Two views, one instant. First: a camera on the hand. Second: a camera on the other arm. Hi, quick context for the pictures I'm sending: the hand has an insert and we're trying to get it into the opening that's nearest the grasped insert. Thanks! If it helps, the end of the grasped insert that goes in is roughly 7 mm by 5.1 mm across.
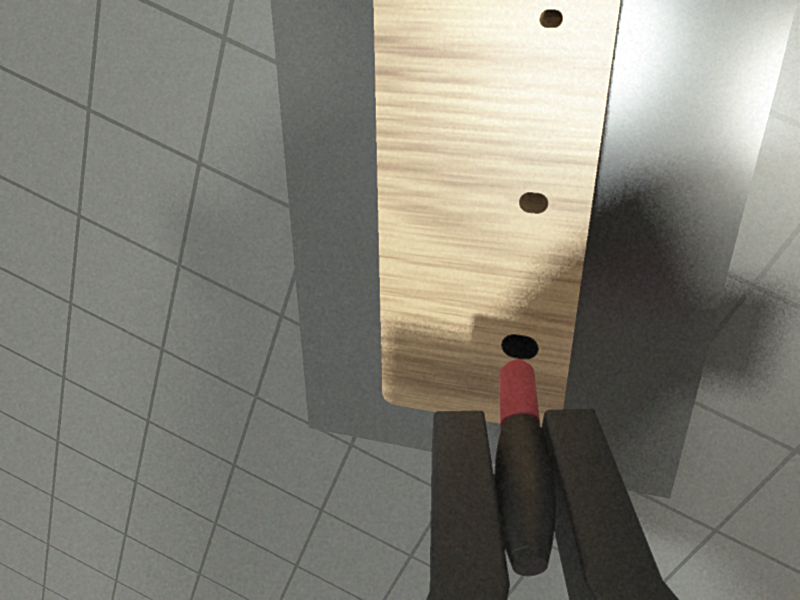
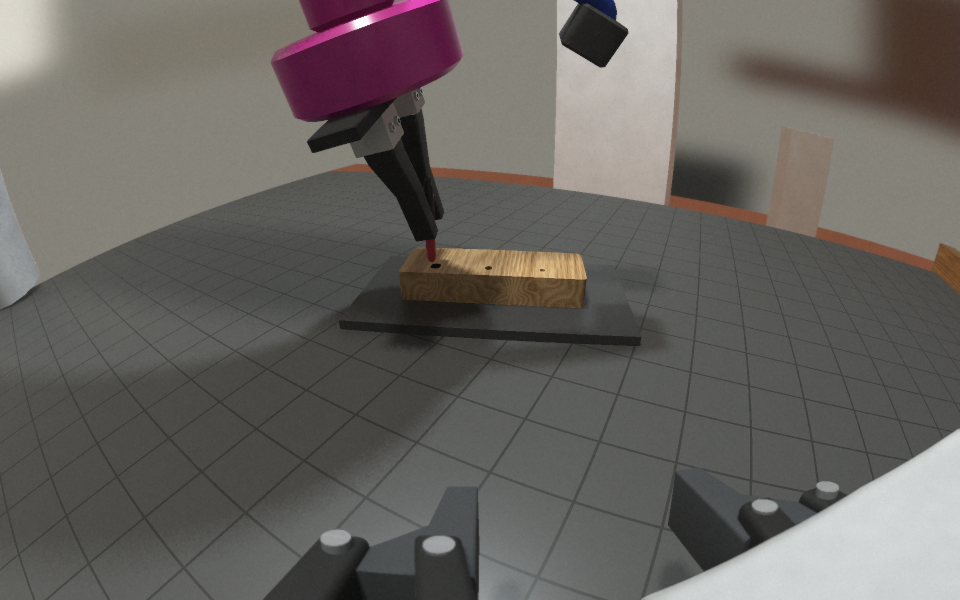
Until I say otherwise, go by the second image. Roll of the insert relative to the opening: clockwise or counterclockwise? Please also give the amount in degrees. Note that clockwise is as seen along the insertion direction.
Counterclockwise, 22°
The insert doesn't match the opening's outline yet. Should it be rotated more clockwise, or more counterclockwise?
It should be rotated more clockwise.
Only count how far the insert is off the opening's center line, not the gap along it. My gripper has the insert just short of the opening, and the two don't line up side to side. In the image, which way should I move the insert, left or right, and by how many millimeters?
Right, 2.3 mm
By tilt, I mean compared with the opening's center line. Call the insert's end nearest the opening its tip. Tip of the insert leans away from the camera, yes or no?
Yes
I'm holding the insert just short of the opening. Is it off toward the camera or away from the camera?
It's off away from the camera.
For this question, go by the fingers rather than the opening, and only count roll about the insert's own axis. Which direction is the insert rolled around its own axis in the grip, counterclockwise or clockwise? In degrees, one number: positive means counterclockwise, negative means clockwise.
+21
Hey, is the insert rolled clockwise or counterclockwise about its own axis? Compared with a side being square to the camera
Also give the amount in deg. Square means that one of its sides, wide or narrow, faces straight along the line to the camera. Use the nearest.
Hard to tell from this view: somewhere between 27° clockwise and 13° counterclockwise. I'd look again from closer, or from another side.
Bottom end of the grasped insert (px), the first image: (516, 365)
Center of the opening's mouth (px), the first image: (519, 346)
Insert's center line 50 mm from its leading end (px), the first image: (529, 561)
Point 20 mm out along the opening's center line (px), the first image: (504, 405)
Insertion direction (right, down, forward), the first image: [0.29, -0.46, 0.84]
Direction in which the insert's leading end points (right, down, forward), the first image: [0.12, -0.44, 0.89]
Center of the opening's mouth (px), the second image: (435, 265)
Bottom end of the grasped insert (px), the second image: (431, 260)
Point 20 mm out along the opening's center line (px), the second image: (434, 233)
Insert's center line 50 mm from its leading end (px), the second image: (427, 180)
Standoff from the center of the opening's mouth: 3.4 mm
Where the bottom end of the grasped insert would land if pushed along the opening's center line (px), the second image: (431, 265)
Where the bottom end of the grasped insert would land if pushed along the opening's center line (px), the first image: (518, 356)
